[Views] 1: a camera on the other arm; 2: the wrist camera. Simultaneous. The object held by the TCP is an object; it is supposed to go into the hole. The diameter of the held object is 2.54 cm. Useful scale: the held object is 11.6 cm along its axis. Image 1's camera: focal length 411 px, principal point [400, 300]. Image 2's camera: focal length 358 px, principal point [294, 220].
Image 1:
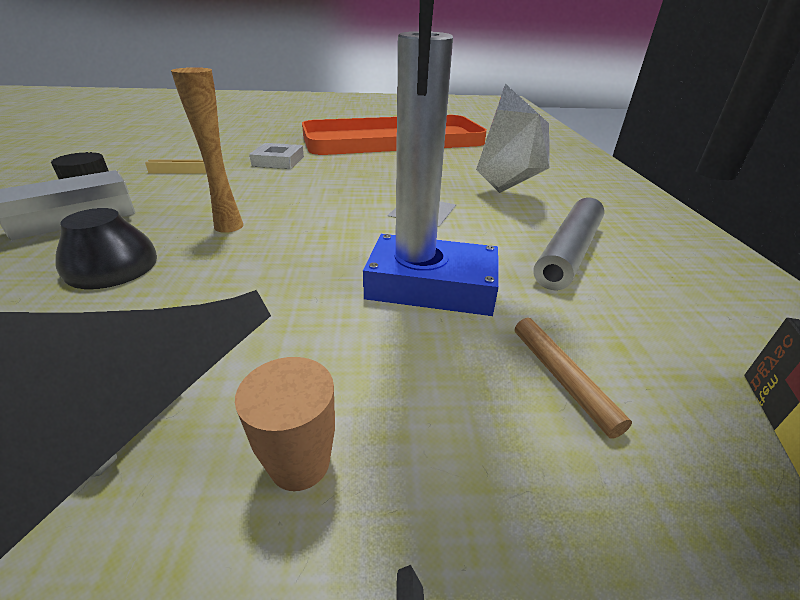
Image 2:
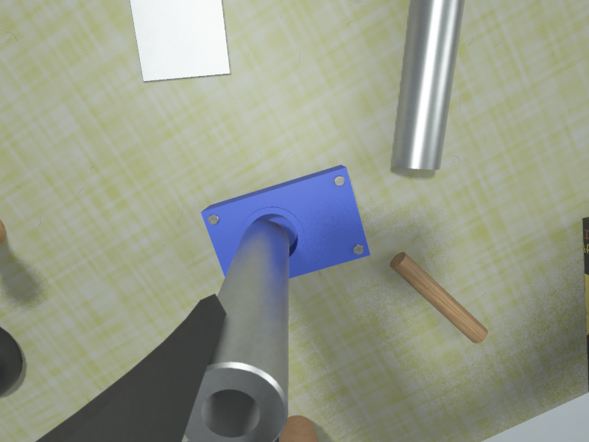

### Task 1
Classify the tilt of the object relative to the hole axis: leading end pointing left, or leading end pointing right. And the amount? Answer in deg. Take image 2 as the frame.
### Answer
1° left
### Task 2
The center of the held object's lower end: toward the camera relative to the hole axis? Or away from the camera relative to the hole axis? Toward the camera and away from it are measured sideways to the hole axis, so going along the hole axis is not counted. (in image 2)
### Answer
Away
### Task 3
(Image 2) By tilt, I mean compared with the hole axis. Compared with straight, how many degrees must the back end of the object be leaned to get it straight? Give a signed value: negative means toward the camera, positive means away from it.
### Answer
-2°
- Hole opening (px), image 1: [421, 254]
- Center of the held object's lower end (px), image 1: [415, 251]
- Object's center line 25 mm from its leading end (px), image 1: [417, 215]
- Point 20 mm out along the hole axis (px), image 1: [423, 225]
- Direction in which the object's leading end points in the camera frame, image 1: [-0.02, 0.78, 0.62]
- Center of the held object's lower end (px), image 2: [265, 243]
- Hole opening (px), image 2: [272, 238]
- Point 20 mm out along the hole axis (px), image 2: [269, 249]
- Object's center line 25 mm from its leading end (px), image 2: [261, 260]
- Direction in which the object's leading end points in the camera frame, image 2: [-0.01, -0.26, 0.96]
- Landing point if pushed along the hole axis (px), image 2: [265, 242]
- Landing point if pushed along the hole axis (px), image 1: [415, 254]
